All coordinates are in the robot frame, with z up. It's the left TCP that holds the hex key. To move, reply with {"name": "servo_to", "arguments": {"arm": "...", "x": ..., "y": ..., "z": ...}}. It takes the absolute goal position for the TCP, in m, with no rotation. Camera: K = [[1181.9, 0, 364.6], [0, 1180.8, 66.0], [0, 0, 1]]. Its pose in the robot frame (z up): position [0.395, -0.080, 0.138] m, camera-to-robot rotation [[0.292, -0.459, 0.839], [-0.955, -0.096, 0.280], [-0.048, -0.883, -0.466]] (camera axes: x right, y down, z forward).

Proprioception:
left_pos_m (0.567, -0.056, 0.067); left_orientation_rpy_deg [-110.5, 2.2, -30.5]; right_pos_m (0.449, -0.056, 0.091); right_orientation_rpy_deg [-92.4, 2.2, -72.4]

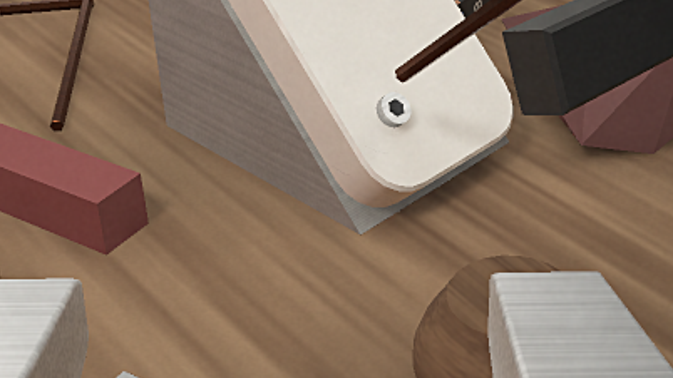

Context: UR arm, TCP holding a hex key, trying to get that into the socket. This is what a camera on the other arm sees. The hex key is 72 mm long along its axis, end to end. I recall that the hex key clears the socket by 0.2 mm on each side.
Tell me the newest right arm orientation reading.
[-92.4, 2.2, -72.4]

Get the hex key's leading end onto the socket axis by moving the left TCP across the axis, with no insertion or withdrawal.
{"name": "servo_to", "arguments": {"arm": "left", "x": 0.568, "y": -0.060, "z": 0.064}}

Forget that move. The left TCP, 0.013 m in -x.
{"name": "servo_to", "arguments": {"arm": "left", "x": 0.554, "y": -0.056, "z": 0.067}}
